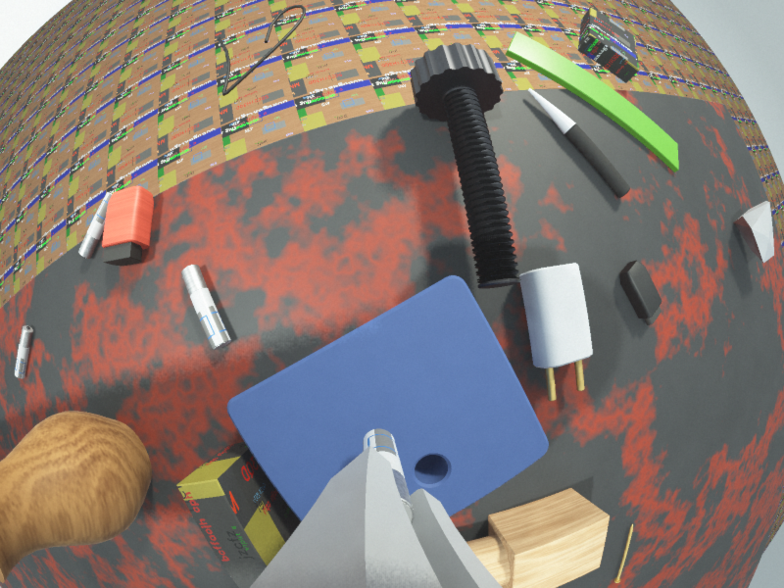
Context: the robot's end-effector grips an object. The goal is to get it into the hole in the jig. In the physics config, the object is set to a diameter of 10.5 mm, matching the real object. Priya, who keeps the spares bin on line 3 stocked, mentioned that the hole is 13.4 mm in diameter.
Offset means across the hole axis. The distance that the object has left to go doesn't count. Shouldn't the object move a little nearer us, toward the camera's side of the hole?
No

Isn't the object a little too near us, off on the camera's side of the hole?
Yes

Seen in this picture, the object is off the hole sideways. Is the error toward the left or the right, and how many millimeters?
Toward the left, 15.3 mm

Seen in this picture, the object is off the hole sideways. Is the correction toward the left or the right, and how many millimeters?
Toward the right, 15.3 mm

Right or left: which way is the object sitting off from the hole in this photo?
left
